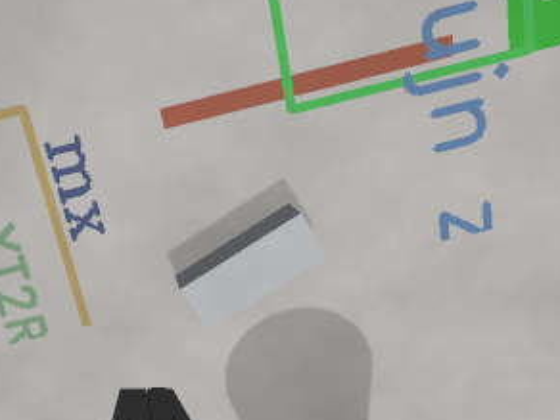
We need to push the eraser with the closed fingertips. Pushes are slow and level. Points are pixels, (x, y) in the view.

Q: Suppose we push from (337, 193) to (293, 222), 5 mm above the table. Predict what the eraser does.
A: It slides along with almost no turn.
